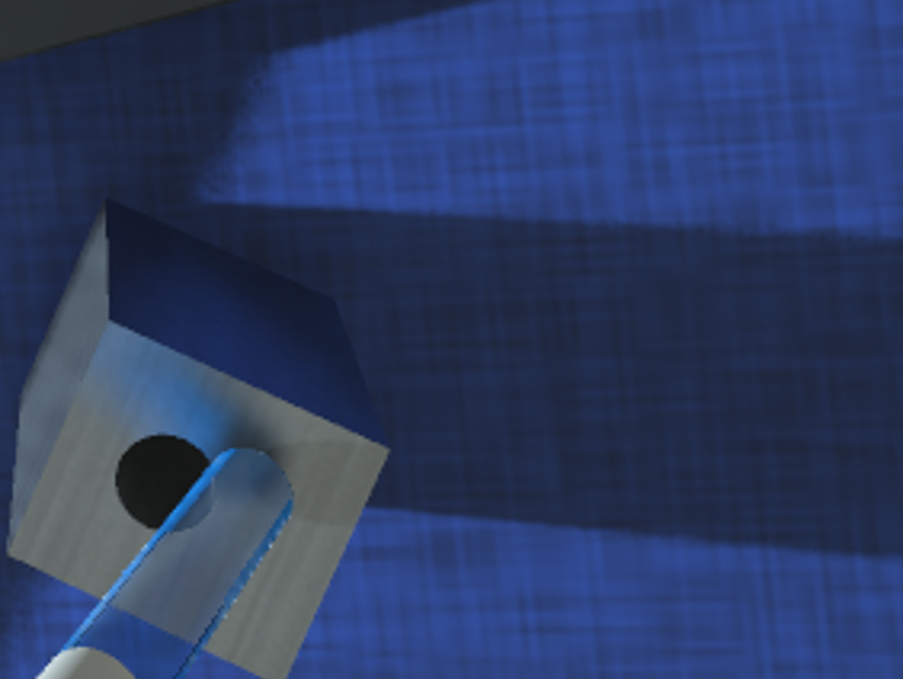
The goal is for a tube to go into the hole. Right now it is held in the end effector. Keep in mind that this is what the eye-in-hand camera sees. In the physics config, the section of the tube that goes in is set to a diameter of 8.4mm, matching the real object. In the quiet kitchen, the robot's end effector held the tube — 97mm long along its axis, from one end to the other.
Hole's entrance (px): (166, 483)
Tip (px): (252, 487)
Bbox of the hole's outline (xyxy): [115, 434, 217, 532]
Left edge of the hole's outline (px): (115, 486)
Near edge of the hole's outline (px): (159, 434)
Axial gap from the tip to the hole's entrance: 2.7 mm
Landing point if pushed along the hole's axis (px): (250, 476)
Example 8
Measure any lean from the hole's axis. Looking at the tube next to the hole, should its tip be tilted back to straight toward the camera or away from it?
Its tip should be tilted back toward the camera.
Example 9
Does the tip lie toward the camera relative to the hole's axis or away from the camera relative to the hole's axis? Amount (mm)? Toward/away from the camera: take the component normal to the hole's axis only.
Toward, 0.3 mm
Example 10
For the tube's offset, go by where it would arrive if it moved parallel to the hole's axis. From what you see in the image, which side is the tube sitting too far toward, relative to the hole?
The right
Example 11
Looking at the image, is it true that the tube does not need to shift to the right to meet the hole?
Yes
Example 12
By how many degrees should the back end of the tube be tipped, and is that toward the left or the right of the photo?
18°, toward the right.
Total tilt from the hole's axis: 19 degrees
